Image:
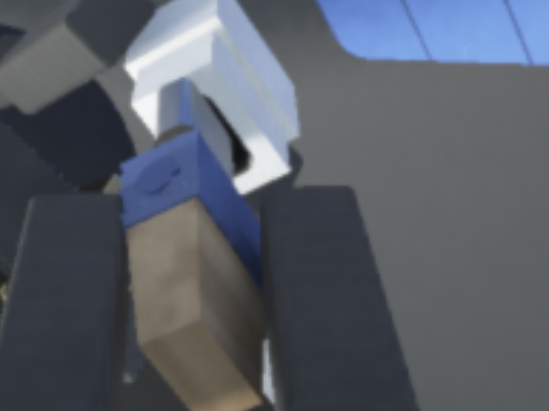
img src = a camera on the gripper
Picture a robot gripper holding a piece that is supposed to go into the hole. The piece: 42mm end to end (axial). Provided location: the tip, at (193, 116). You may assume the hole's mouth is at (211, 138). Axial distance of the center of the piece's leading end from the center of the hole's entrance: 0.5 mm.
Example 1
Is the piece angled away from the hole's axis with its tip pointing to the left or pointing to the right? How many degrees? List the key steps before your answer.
Tip at (193, 116)
30 mm back along its center line: (198, 276)
If it were straight, that would be at (180, 275)
The difference has a component of 18.3 px to the right
At about 9.58 px/mm, that's 18.3 / 9.58 = 1.9 mm
Its tail end leans asin(1.9 / 30) = 4° that way, so its tip points to the left
So: left, 4°

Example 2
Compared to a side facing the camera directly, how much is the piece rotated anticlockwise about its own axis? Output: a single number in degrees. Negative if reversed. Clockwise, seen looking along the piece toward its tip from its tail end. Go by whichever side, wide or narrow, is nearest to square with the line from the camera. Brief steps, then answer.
Across its tip, its midline runs from (177, 124) to (210, 108)
Square to the camera, that would run from (174, 117) to (213, 115)
So it's rolled about 28° anticlockwise
So: 28

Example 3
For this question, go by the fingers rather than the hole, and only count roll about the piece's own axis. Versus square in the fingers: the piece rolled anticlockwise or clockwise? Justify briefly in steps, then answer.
Across its tip, its midline runs from (177, 124) to (210, 108)
Square in the fingers, that would run from (174, 117) to (213, 116)
So it's rolled about 28° anticlockwise
So: anticlockwise

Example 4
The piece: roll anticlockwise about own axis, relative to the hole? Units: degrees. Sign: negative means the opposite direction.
-4

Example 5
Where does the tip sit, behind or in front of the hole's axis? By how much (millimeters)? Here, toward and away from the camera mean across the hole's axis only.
in front, 3.7 mm

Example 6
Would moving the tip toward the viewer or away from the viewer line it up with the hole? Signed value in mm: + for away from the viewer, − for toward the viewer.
3.7

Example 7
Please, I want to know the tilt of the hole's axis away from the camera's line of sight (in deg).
35°

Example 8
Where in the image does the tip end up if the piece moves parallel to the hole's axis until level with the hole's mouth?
(194, 114)
